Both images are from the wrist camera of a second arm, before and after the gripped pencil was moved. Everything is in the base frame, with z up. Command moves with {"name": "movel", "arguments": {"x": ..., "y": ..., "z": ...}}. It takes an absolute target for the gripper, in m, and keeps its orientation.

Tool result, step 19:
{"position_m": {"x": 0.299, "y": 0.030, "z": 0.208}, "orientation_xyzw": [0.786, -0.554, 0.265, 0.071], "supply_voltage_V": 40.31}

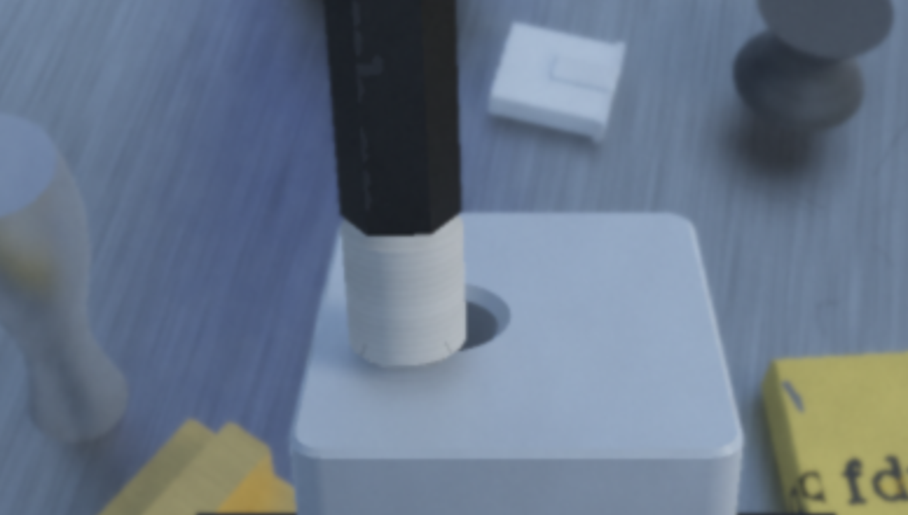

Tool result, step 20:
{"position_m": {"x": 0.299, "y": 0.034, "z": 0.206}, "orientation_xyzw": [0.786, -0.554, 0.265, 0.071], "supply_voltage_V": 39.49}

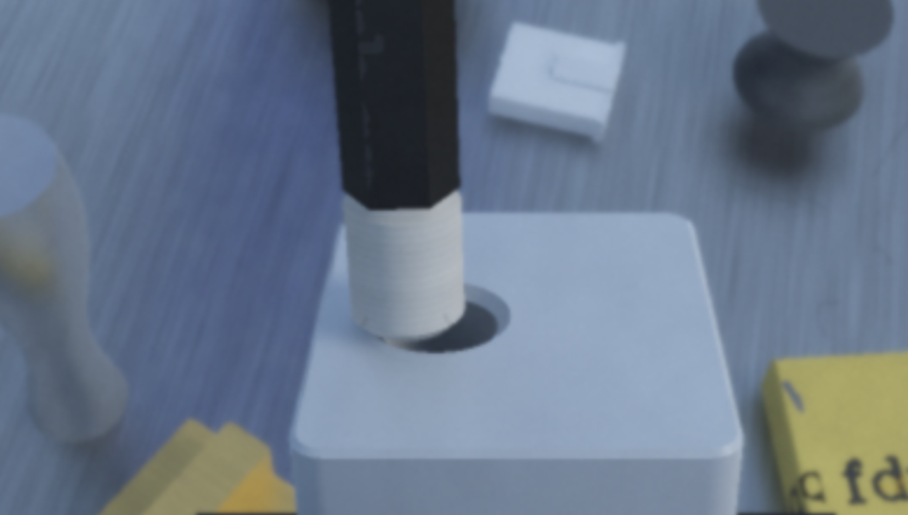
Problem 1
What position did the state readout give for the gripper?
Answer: {"x": 0.299, "y": 0.034, "z": 0.206}
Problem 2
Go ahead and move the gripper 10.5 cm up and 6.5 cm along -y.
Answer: {"name": "movel", "arguments": {"x": 0.299, "y": -0.031, "z": 0.311}}
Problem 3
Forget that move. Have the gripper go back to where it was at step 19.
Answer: {"name": "movel", "arguments": {"x": 0.299, "y": 0.030, "z": 0.208}}
